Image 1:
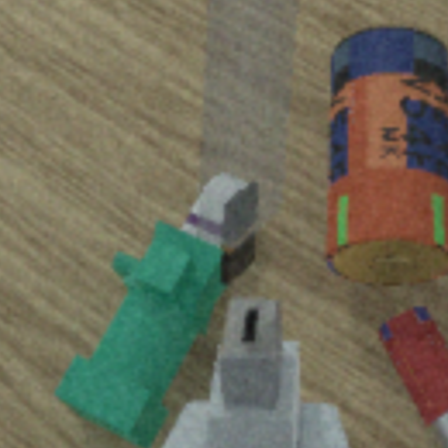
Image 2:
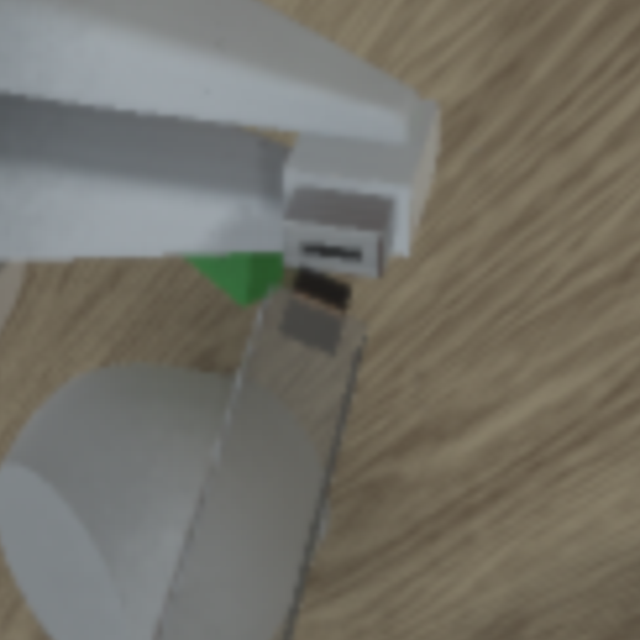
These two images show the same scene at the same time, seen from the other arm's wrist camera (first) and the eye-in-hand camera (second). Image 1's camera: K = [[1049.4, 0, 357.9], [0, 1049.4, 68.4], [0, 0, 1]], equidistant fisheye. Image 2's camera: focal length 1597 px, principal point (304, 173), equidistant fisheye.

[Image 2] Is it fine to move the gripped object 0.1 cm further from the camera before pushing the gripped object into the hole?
Not yet. Swing the gripped object's rear end 3° to the left and 5° nearer to the camera, pivoting on its tip. Roll it 22° anticlockwise, as seen from its rear end. Then make that move, and push it straight in.
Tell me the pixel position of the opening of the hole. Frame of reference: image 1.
(250, 324)
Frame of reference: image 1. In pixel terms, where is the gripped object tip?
(237, 273)
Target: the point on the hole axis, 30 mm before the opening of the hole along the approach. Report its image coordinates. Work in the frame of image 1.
(234, 39)
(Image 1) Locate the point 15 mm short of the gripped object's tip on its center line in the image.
(245, 131)
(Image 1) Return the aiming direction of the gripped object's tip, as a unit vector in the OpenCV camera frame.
[-0.10, 0.93, 0.34]
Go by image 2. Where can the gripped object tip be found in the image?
(325, 277)
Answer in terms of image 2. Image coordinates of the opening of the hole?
(331, 251)
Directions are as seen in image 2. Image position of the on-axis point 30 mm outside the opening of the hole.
(252, 457)
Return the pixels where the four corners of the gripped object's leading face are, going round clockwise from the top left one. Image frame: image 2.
(300, 263), (353, 286), (350, 292), (297, 269)
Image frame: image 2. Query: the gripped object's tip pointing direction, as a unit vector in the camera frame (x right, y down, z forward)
[0.20, -0.61, 0.77]
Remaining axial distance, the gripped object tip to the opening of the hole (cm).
0.6 cm
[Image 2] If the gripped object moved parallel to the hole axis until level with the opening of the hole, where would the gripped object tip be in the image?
(338, 243)
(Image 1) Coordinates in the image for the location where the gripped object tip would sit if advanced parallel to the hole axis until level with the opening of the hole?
(240, 320)
